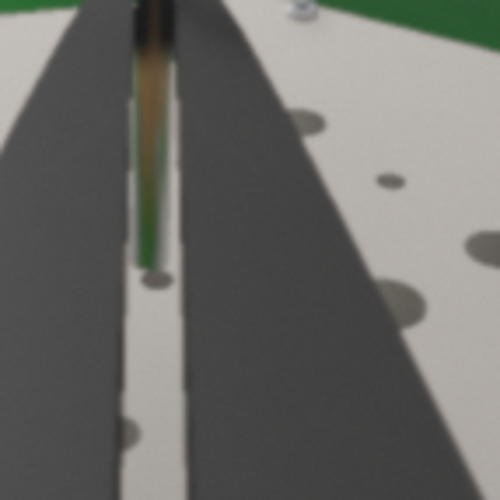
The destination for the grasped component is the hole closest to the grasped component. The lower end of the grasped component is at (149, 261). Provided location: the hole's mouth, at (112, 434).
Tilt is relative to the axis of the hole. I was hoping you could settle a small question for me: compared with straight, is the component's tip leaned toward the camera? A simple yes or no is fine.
Yes
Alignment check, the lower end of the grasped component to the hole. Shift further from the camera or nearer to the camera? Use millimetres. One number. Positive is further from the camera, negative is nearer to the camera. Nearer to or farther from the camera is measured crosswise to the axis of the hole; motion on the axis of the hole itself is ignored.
-7.1
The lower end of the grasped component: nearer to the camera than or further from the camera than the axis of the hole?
Further
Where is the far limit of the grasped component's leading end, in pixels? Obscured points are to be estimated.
(149, 251)
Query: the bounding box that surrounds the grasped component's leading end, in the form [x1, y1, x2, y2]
[129, 251, 169, 271]
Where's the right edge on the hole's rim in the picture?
(141, 433)
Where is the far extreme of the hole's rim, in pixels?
(113, 414)
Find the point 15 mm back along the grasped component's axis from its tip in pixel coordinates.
(151, 131)
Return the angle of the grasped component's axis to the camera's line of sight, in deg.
63
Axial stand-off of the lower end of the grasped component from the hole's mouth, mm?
16.6 mm
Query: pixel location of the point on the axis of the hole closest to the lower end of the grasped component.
(111, 301)
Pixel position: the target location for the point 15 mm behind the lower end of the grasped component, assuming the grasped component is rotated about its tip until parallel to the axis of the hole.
(149, 139)
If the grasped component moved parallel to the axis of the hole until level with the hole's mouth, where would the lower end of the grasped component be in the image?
(149, 389)
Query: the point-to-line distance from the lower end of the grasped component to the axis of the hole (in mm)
8.2
